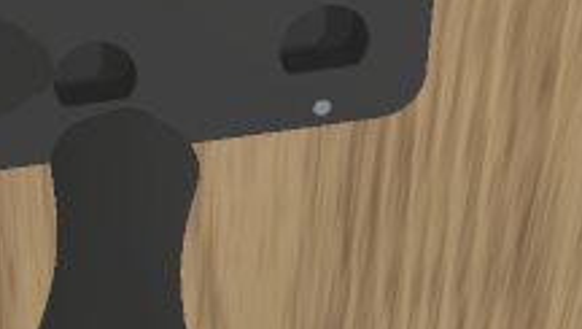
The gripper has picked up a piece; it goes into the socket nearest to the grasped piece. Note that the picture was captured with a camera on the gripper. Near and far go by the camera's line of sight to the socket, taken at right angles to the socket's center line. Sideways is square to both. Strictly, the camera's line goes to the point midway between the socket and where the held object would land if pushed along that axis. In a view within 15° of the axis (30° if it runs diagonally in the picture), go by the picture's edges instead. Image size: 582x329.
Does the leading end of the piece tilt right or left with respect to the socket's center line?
right
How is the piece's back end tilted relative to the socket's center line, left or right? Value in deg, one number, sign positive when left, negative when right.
9
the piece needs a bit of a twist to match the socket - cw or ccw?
ccw
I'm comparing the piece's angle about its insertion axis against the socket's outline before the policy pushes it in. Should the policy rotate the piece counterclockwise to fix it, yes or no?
Yes.
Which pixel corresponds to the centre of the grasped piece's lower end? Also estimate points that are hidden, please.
x=125, y=143
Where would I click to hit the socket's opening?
x=94, y=80
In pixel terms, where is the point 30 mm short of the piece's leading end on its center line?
x=115, y=296
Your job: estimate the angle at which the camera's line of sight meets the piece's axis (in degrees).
27 degrees
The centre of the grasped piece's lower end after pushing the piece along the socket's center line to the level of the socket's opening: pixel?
x=106, y=78
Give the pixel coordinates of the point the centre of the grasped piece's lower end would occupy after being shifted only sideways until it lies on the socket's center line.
x=112, y=146
